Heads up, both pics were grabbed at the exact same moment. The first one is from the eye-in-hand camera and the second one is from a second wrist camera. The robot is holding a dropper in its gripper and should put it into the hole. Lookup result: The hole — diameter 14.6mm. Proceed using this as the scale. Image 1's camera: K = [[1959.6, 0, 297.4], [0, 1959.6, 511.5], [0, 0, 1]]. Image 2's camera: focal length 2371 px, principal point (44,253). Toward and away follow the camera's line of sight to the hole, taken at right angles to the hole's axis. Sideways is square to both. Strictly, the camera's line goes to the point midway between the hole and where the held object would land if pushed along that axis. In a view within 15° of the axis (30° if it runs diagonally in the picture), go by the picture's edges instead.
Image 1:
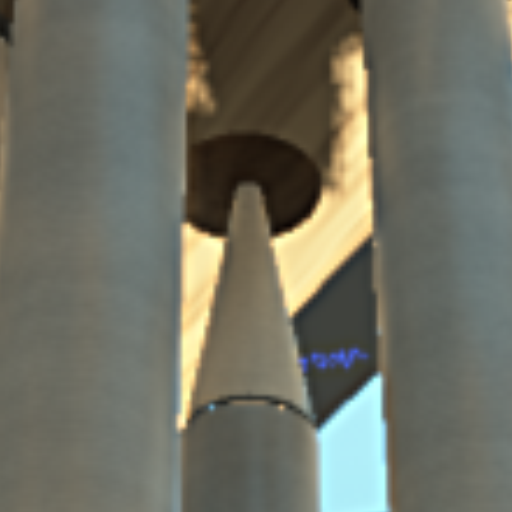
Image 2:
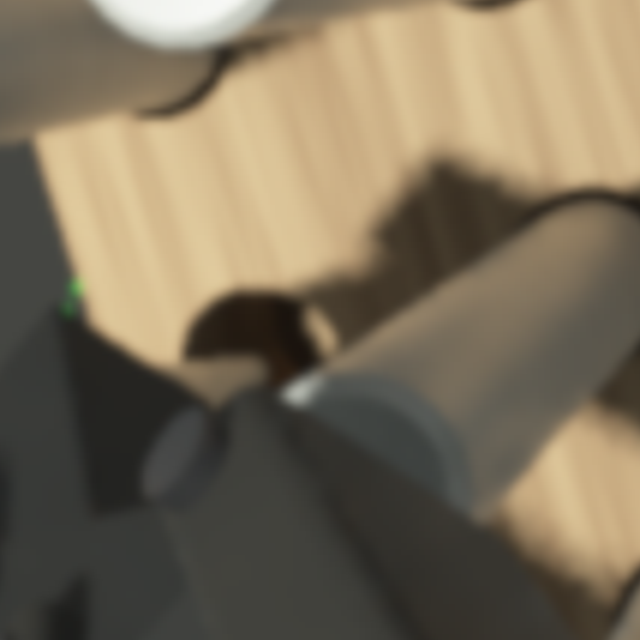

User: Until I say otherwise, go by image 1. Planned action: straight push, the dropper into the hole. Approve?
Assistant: Yes. It's lined up and straight, so slide it straight in.

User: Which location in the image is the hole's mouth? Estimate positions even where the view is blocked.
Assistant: (245,189)

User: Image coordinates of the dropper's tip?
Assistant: (248,191)

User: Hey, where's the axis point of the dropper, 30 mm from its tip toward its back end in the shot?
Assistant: (249,448)

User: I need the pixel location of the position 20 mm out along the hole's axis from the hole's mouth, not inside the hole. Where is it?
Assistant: (245,355)

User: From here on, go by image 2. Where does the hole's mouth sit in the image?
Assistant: (258,370)

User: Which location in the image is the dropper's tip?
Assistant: (254,371)

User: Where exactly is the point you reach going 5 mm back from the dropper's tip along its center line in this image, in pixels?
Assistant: (237,382)

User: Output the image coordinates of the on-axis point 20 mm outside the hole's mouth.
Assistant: (184,415)

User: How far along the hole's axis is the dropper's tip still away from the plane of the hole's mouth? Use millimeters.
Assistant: 0.2 mm

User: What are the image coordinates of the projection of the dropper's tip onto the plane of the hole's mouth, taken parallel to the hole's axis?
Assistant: (255,371)

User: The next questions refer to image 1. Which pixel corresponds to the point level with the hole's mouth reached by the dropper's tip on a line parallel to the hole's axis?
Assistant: (248,190)
